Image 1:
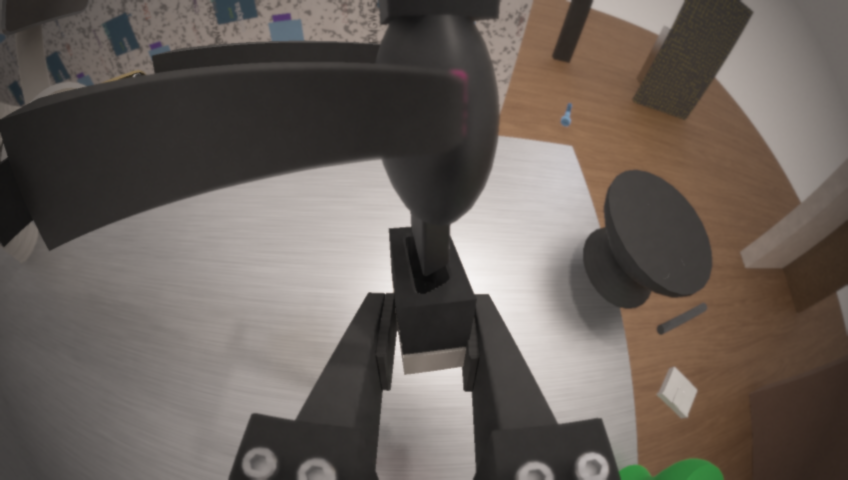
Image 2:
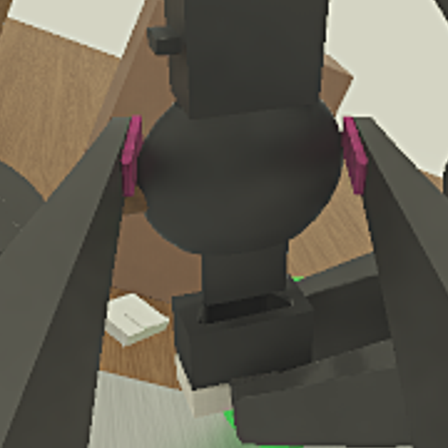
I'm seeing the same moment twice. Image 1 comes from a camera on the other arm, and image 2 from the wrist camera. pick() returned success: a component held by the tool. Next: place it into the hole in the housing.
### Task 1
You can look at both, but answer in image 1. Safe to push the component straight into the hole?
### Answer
Yes. It's lined up and straight, so slide it straight in.
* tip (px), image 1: (429, 247)
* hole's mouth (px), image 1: (426, 258)
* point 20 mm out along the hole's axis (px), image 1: (428, 171)
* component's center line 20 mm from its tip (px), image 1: (429, 156)
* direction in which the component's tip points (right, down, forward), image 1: [0.01, 0.80, 0.59]
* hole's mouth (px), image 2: (242, 303)
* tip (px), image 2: (241, 290)
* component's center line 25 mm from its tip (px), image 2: (242, 186)
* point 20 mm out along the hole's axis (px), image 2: (241, 222)
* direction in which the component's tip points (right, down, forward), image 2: [0.00, 0.90, 0.43]
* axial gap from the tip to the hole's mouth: 3.0 mm
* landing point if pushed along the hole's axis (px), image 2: (241, 302)
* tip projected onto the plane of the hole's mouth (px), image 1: (429, 258)
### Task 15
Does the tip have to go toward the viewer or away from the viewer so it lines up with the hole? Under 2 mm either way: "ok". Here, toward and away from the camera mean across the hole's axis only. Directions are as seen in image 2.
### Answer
ok
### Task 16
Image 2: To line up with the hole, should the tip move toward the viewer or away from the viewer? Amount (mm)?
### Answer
0.5 mm toward
